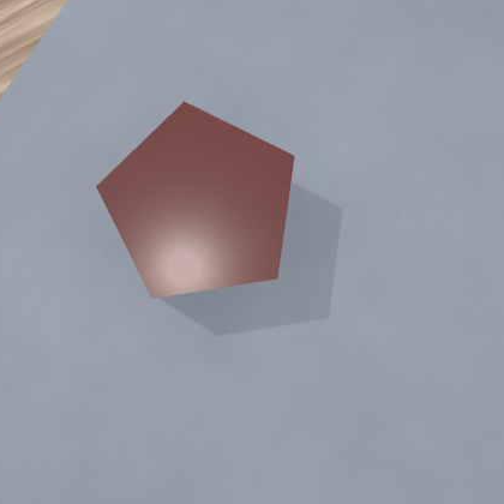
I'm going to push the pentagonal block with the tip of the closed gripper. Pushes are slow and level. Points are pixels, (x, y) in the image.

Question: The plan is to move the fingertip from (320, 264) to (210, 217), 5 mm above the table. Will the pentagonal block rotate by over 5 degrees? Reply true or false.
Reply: false
